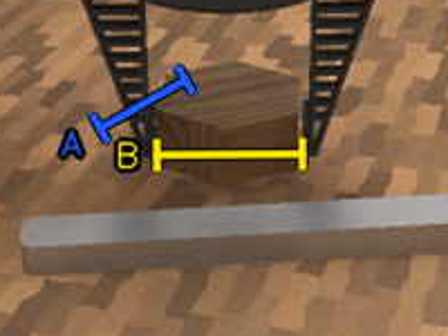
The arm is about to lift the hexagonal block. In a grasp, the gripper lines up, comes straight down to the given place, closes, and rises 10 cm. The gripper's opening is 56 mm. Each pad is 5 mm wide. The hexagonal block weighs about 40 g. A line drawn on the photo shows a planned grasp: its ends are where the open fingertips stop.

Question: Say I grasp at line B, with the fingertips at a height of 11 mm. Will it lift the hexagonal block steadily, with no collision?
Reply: No.
